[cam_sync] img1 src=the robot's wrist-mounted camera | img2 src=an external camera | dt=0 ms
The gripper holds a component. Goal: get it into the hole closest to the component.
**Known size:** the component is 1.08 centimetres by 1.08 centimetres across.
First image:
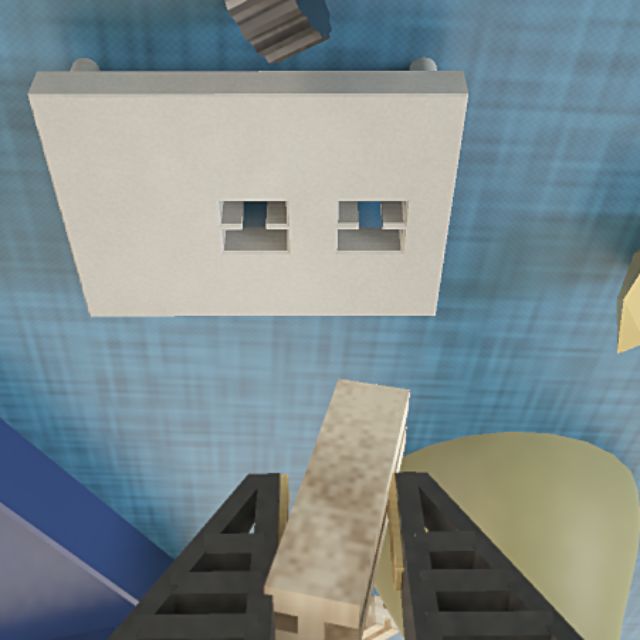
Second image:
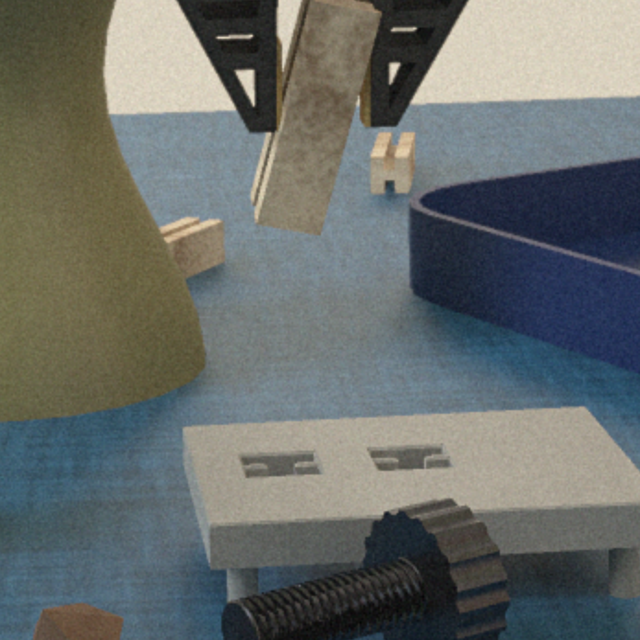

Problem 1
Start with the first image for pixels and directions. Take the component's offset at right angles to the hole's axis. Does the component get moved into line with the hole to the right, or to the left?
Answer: right

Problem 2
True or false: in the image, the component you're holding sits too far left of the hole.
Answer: True

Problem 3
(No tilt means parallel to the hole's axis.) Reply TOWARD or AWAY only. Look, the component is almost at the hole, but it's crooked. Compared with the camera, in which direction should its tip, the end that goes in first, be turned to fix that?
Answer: TOWARD

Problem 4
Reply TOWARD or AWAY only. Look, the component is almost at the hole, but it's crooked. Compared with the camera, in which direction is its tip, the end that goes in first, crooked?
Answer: AWAY

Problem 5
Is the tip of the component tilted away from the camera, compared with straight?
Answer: Yes

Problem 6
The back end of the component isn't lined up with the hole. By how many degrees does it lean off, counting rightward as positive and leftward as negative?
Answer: -12°

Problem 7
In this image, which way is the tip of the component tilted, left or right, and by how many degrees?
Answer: Right, 12 degrees

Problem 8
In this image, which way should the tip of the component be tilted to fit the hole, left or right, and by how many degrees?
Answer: Left, 12 degrees
